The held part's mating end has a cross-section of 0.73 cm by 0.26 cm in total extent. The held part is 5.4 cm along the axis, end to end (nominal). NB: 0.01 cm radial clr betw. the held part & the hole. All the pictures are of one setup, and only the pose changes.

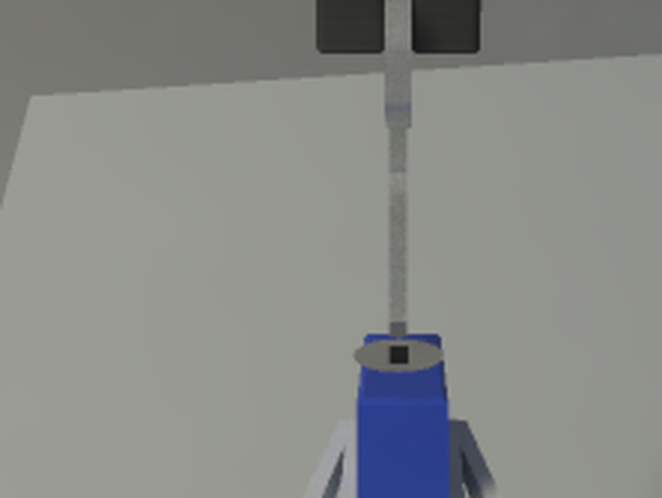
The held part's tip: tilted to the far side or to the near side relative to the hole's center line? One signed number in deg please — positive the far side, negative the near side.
0
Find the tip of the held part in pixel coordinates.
[398, 335]

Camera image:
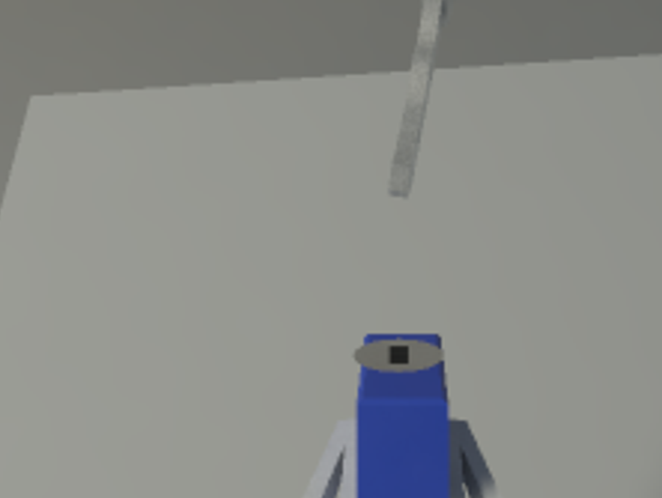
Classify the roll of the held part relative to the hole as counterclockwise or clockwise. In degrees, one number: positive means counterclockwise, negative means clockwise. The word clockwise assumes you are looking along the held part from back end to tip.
-5
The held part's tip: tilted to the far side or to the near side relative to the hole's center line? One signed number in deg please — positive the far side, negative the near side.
-32
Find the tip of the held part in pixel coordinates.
[398, 194]

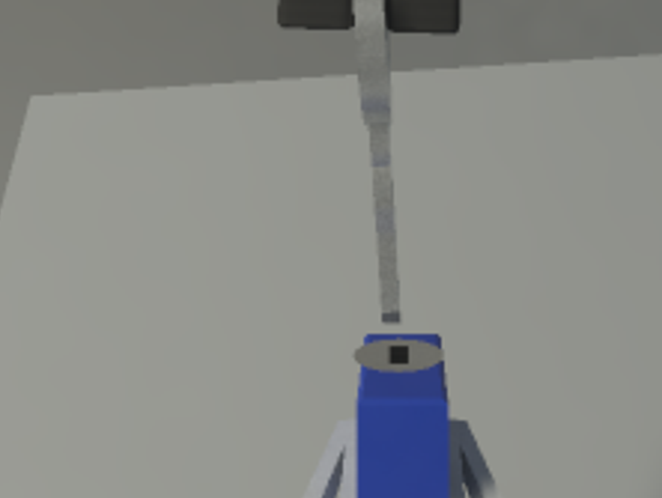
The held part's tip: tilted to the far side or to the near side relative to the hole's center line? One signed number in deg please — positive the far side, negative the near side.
11
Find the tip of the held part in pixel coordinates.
[391, 319]

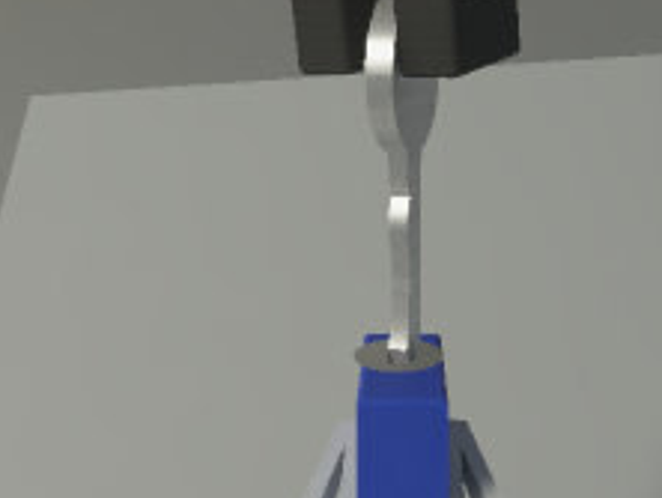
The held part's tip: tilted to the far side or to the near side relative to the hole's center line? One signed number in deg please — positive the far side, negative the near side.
1
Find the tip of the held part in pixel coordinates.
[404, 361]

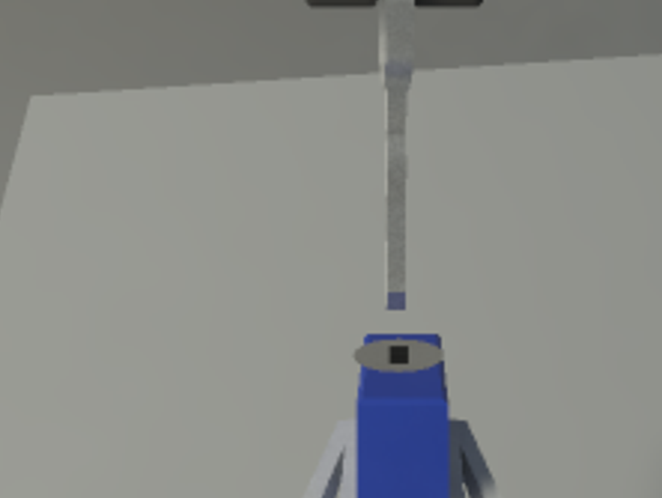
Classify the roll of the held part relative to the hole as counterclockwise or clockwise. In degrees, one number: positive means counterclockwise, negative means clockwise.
4
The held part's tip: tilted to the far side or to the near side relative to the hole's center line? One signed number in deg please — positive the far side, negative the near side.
-3
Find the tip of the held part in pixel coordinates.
[395, 307]

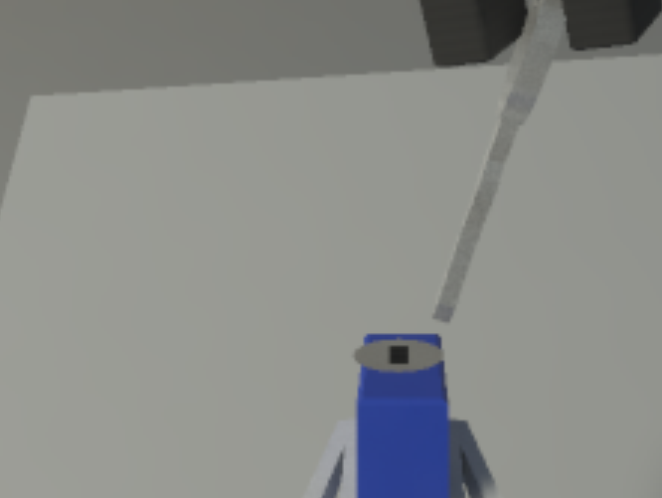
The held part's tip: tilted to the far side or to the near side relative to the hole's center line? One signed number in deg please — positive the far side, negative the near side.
-2
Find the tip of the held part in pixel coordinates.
[440, 319]
